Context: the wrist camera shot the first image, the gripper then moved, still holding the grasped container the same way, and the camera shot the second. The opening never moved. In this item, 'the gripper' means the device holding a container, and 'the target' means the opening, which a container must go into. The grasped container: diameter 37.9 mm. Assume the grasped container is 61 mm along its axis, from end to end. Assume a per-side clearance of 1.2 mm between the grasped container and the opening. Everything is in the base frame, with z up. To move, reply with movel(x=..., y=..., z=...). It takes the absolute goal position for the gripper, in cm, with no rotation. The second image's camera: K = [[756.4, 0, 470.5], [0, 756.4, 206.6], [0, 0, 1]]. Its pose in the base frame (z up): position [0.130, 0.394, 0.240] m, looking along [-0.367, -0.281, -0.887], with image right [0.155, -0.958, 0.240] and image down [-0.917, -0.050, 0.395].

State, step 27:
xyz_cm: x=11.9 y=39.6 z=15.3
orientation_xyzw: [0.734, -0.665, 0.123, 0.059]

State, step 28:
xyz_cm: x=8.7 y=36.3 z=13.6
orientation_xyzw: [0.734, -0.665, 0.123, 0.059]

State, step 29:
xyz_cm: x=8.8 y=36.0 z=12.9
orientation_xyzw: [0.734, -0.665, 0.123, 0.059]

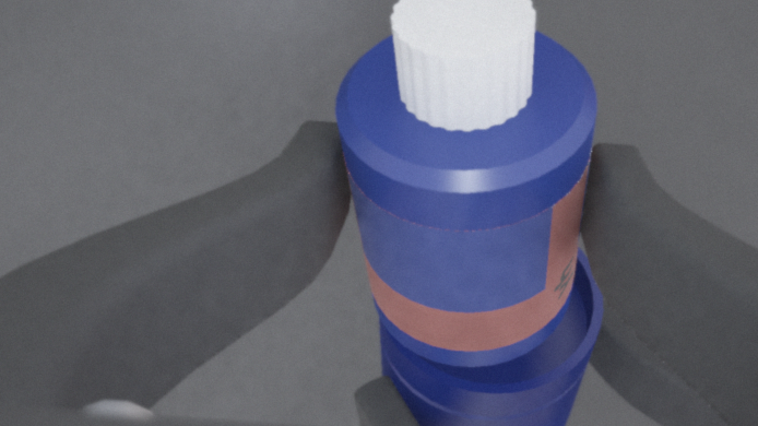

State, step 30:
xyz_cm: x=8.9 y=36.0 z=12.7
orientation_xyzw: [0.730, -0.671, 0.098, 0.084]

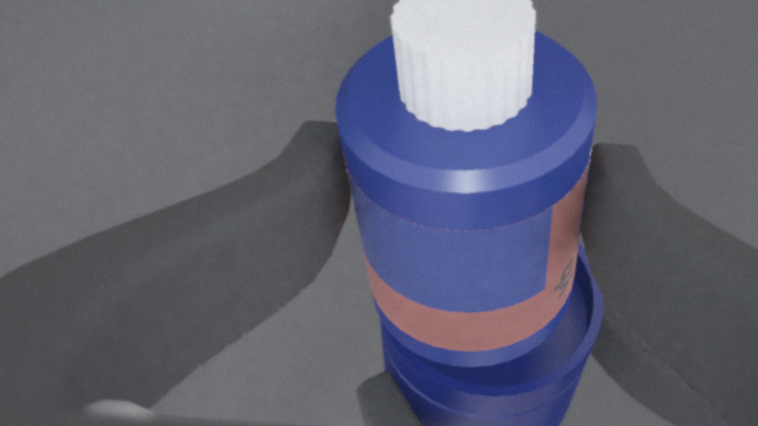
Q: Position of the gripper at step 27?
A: x=11.9 y=39.6 z=15.3
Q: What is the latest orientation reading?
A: [0.730, -0.671, 0.098, 0.084]
